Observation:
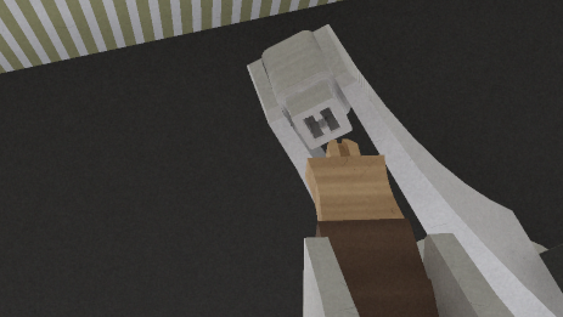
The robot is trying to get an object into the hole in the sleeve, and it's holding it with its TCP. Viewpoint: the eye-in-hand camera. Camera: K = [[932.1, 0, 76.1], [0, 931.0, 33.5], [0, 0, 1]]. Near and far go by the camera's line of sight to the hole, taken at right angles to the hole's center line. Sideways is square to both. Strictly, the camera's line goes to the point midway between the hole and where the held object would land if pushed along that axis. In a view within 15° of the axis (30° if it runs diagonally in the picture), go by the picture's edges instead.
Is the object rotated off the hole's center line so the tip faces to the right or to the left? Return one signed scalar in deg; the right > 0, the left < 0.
+6

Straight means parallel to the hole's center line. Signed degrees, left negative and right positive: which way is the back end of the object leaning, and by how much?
-6°

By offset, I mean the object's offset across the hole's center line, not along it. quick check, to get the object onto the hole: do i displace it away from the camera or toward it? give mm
away from the camera, 3.4 mm

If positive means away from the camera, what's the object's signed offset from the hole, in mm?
-3.4 mm

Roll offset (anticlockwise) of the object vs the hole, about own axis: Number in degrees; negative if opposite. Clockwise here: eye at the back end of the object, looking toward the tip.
-28

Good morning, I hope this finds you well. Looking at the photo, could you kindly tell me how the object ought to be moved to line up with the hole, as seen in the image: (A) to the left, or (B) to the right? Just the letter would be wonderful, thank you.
A

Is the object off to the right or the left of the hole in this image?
The right

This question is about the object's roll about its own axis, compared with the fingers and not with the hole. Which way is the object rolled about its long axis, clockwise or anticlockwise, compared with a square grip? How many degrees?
0 degrees

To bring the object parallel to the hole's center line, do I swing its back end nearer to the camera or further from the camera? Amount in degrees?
Nearer, 8 degrees

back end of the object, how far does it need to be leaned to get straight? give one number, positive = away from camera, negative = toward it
-8°
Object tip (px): (338, 145)
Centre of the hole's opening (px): (322, 124)
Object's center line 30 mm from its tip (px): (377, 290)
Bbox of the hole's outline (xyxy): [304, 108, 339, 139]
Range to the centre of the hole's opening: 18.2 cm
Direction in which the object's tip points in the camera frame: [0.02, -0.64, 0.77]
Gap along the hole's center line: 11.6 mm
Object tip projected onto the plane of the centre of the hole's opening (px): (322, 108)
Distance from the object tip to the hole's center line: 3.6 mm
